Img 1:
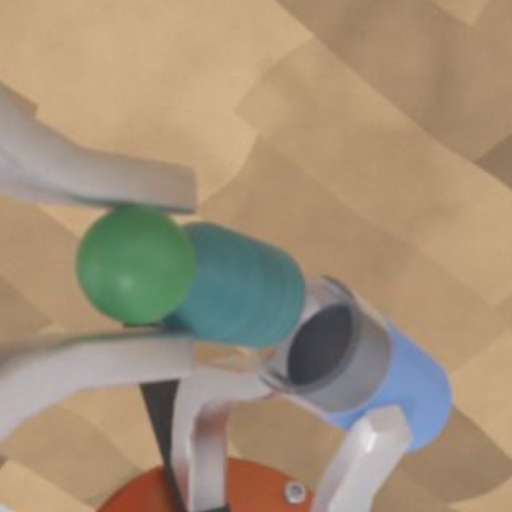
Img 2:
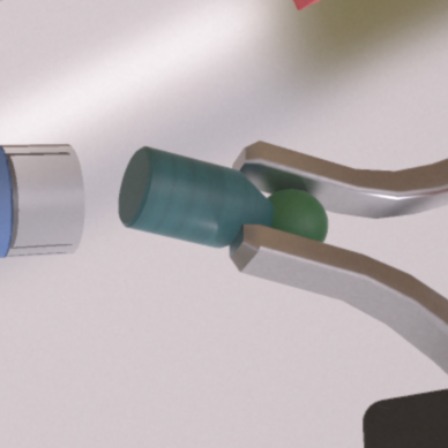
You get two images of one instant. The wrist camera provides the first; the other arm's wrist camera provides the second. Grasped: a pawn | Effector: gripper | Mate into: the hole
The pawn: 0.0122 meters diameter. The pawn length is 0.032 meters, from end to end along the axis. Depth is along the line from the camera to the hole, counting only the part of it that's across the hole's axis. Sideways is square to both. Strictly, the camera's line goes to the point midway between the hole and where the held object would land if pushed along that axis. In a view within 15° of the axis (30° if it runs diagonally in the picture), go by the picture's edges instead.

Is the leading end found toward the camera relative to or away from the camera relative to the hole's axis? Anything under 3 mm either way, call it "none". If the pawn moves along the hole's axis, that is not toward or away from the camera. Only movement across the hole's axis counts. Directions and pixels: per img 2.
none
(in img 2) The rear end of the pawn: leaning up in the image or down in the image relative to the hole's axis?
Down
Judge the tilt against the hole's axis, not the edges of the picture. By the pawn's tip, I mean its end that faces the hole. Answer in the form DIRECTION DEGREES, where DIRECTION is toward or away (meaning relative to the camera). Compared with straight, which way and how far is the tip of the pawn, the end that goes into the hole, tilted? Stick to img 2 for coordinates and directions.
away 3
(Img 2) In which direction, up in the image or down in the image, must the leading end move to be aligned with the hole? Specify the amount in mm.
Down, 1.5 mm
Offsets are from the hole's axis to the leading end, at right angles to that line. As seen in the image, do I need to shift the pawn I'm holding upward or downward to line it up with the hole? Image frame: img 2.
downward
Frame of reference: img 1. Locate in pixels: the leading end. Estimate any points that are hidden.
(259, 296)
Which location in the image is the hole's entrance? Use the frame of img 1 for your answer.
(303, 333)
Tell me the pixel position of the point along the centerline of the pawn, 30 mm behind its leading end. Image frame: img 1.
(113, 259)
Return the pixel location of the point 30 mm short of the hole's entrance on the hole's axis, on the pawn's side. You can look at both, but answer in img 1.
(164, 236)
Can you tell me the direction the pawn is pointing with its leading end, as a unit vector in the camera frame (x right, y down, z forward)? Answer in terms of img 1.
[0.41, 0.13, 0.90]
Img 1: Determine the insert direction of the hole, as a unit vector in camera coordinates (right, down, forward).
[0.48, 0.37, 0.80]
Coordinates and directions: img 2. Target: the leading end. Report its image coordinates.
(132, 186)
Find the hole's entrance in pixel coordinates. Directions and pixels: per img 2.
(67, 198)
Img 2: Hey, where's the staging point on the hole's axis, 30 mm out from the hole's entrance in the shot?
(255, 191)
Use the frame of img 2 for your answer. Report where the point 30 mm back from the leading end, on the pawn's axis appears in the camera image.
(311, 229)
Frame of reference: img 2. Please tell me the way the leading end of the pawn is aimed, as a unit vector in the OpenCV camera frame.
[-0.94, -0.22, -0.24]
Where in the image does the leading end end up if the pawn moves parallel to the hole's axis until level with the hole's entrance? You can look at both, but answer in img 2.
(67, 188)
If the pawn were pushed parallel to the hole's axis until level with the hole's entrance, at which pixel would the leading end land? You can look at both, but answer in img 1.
(298, 323)
